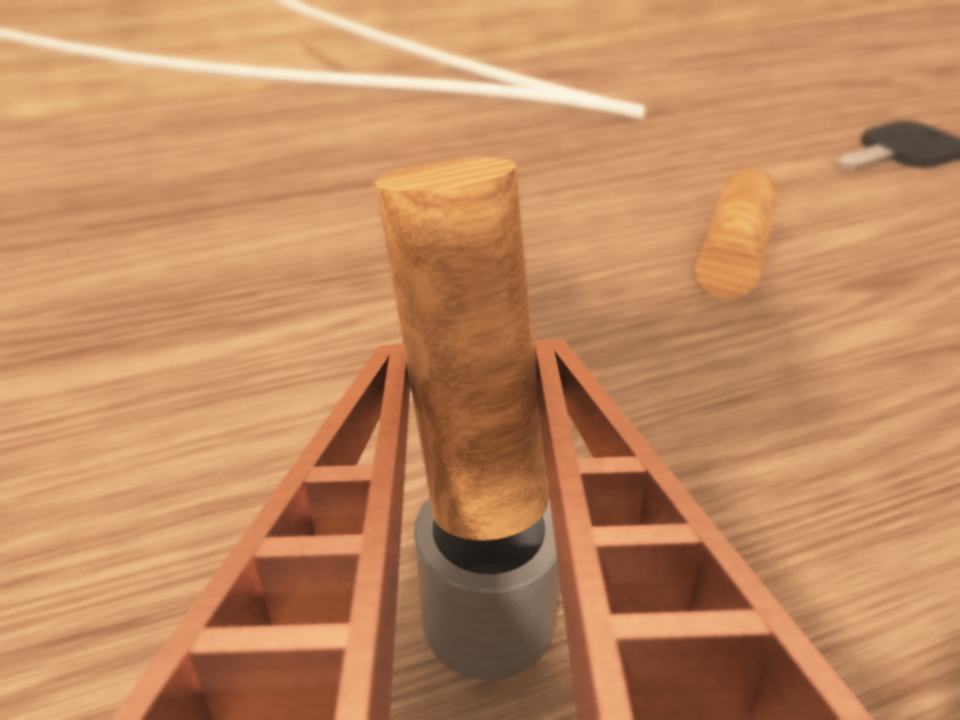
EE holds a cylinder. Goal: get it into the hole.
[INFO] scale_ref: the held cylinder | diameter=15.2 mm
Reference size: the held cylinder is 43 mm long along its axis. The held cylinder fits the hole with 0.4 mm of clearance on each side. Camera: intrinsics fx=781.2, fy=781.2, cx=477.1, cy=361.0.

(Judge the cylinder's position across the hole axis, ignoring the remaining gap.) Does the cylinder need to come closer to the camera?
No.
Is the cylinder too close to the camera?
Yes.
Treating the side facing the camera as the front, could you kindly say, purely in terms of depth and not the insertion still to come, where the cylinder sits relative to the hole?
In front of it
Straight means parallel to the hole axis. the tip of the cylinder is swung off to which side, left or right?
right
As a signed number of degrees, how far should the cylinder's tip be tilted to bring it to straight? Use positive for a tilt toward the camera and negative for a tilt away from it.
-14°
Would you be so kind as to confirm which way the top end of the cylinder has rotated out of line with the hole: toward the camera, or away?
Away
